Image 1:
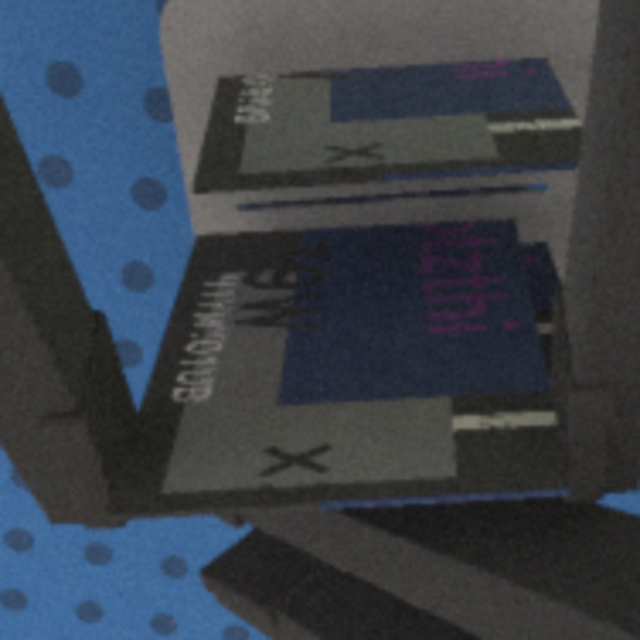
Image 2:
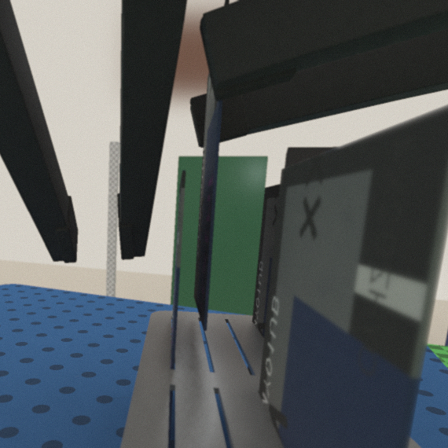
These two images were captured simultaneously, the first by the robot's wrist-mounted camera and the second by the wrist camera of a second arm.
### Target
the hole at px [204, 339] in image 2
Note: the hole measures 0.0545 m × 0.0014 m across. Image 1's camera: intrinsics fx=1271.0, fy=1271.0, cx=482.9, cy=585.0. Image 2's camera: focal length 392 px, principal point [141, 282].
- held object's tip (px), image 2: [198, 310]
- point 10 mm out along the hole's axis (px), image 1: [396, 218]
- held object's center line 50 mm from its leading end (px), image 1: [347, 363]
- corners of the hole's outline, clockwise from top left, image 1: [241, 203], [542, 183], [542, 191], [242, 211]
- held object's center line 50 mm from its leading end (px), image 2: [208, 162]
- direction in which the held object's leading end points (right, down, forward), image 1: [-0.06, -0.60, 0.80]
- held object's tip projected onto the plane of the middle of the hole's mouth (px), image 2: [197, 332]
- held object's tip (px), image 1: [356, 228]
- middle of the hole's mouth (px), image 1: [393, 197]
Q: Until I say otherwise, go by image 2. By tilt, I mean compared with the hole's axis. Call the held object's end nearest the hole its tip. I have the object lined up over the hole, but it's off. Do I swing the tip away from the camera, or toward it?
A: Away from the camera.
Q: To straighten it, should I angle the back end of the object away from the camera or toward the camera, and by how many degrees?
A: Toward the camera, 3 degrees
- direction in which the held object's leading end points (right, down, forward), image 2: [-0.04, 0.99, 0.14]
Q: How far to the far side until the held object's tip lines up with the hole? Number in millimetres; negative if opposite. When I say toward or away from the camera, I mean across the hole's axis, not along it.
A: -6.6
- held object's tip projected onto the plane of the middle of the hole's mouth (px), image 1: [355, 211]
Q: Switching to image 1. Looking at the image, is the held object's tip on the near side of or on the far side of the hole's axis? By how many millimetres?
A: far side, 2.0 mm
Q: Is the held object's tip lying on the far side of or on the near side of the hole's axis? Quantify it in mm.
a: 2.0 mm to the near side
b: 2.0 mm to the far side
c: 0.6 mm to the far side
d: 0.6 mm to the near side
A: b
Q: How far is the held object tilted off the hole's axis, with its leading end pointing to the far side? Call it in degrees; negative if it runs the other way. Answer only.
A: 0
